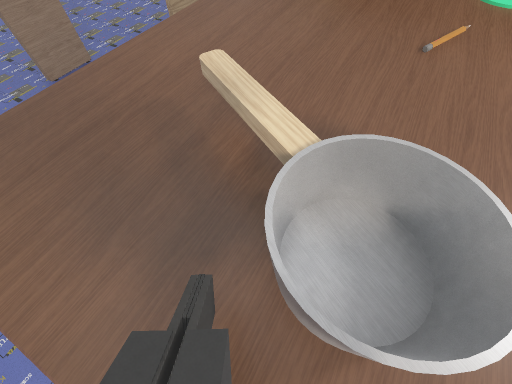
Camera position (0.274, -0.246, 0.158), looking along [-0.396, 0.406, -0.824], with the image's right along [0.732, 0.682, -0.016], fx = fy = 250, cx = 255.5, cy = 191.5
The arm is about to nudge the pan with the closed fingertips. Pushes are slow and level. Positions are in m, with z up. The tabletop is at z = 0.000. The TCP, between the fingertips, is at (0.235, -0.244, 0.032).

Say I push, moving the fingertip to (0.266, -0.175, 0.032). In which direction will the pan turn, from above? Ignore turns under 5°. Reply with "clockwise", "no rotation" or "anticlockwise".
no rotation

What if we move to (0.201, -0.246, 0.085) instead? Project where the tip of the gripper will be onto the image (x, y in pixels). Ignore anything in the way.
(107, 195)

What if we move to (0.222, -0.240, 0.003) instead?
(202, 283)

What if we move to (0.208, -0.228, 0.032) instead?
(192, 235)

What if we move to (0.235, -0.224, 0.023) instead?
(234, 269)
